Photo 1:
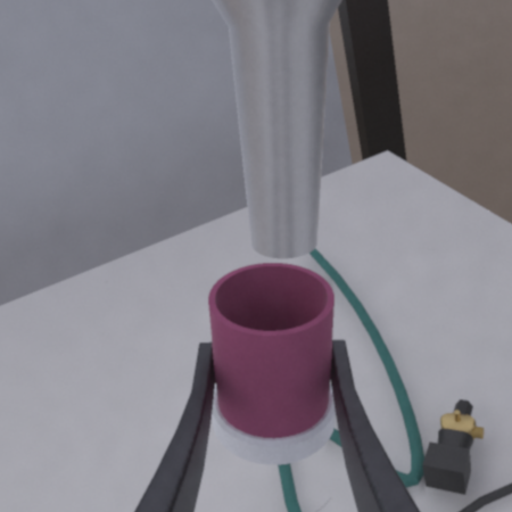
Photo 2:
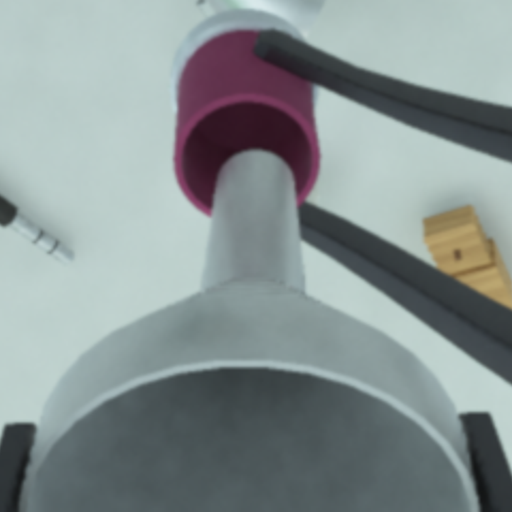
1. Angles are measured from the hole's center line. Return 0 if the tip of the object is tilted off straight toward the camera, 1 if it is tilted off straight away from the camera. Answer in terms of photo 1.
0

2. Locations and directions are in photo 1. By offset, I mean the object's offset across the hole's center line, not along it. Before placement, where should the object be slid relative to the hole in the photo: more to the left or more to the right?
It should be slid more to the left.
